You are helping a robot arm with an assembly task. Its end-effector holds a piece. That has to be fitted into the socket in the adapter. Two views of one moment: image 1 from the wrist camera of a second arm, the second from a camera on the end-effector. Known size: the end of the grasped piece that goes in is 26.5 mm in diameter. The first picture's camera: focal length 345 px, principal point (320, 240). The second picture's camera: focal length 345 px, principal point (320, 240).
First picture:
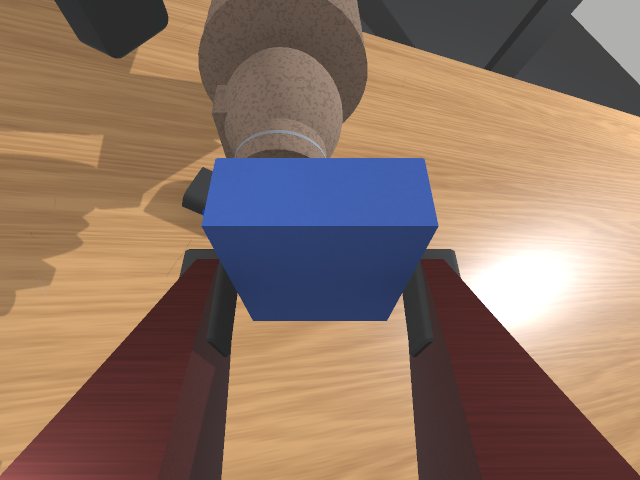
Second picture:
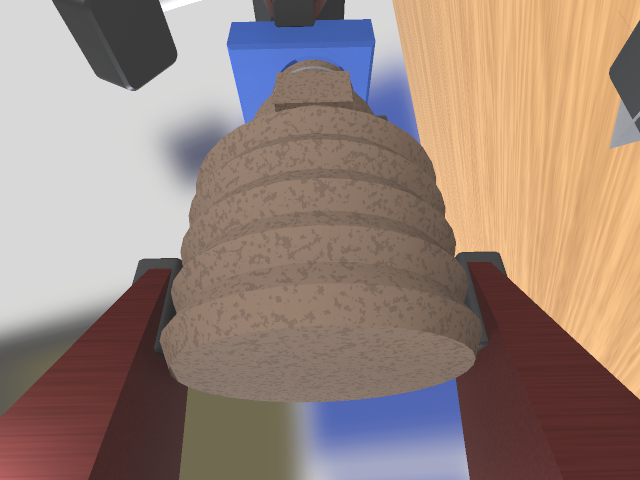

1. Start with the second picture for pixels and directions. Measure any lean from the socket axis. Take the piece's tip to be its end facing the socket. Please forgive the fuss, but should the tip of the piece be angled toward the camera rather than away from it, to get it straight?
Yes
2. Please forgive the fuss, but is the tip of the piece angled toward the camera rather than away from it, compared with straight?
No
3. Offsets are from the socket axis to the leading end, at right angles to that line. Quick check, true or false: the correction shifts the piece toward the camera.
False
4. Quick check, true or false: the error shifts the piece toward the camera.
True
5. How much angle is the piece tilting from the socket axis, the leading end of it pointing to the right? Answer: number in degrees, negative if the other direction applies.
0
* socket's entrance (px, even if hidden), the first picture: (314, 234)
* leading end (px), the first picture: (280, 182)
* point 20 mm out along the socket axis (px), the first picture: (315, 174)
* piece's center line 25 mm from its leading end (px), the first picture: (283, 121)
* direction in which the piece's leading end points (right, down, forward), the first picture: [0.03, 0.86, -0.52]
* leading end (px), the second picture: (313, 97)
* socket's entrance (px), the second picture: (313, 92)
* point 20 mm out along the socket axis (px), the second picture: (313, 127)
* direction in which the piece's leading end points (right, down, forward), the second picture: [-0.03, -0.83, 0.56]
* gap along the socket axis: 17.1 mm
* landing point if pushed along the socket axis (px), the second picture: (312, 67)
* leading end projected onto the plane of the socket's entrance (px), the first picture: (276, 234)
